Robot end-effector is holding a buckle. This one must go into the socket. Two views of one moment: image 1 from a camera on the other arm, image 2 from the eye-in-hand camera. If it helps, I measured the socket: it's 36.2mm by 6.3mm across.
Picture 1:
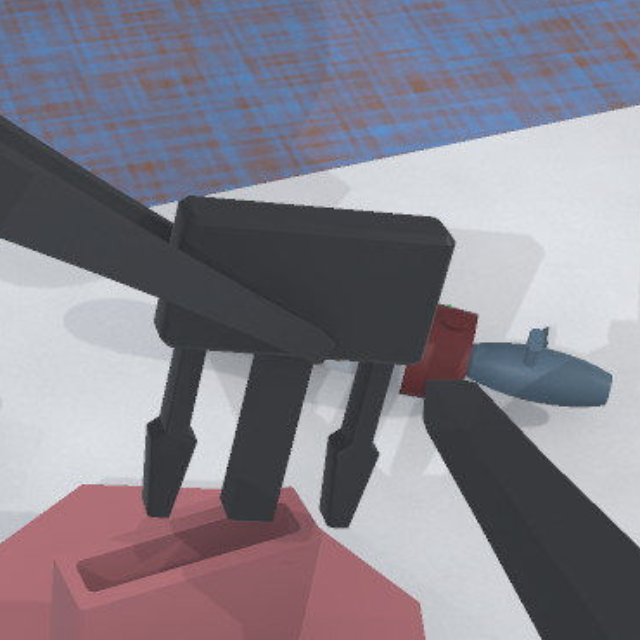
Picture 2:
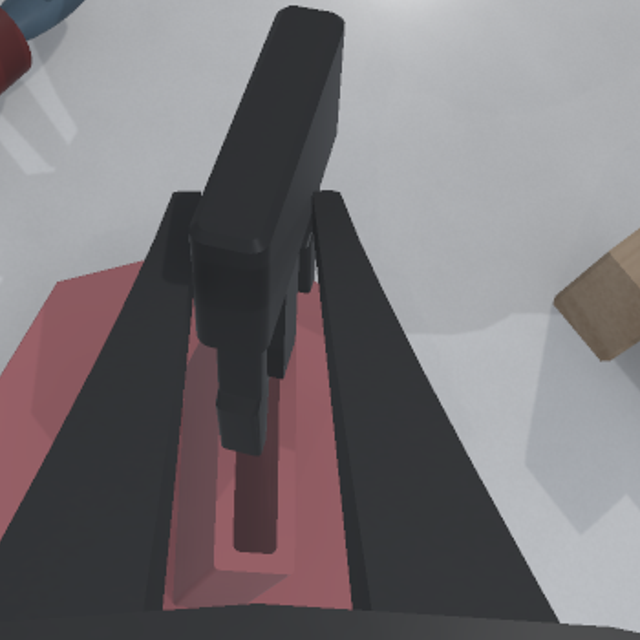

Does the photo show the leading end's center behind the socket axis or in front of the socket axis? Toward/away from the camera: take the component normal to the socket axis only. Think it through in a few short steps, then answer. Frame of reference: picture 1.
Picture 1: leading end at (245, 512), socket at (189, 546)
Picture 2: leading end at (270, 356), socket at (257, 425)
Let g be the gap along the axis, d the offset away from picture 1's camera, and s the offset to the right in picture 1
s ≈ 7.6 mm
In picture 1 it looks 6.5 mm out along the axis: 0.63 g + 0.78 d - 0.02 s = 6.5
In picture 2 it looks -4.9 mm across the axis (right is positive): -1.0 d - 0.07 s = -4.9
Solving: g = 5.2 mm, d = 4.4 mm
Answer: behind
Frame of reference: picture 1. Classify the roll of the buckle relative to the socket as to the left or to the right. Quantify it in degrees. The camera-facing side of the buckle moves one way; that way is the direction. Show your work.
Across its leading end, its midline runs from (144, 506) to (344, 518)
Matched to the socket, that would run from (153, 522) to (333, 502)
So it's rolled about 16° to the left
Answer: 16 degrees left
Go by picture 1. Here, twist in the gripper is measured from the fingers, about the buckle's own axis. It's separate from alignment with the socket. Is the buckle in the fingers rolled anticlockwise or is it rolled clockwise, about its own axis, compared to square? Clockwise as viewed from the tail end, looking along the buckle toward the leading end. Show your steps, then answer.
Across its leading end, its midline runs from (144, 506) to (344, 518)
Square in the fingers, that would run from (153, 522) to (333, 502)
So it's rolled about 16° clockwise
Answer: clockwise
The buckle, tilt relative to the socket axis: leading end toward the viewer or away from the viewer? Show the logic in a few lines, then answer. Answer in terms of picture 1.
If it were straight, the buckle would be seen about 40° from end-on
It's seen about 59° from end-on
Its tail end leans 59 - 40 = 19° away from the viewer, so its leading end points toward the viewer
Answer: toward
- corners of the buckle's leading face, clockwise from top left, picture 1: (140, 495), (339, 508), (349, 528), (147, 516)
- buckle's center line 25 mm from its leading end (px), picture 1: (280, 371)
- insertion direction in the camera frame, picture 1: [0.00, 0.70, 0.72]
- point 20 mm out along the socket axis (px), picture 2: (293, 381)
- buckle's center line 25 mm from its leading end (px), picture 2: (271, 250)
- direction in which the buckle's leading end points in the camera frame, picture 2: [0.00, 0.67, 0.74]
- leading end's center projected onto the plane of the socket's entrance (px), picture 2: (262, 368)
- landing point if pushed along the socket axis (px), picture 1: (241, 533)
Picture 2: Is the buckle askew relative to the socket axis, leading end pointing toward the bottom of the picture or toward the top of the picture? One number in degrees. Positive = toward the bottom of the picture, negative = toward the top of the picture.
+13
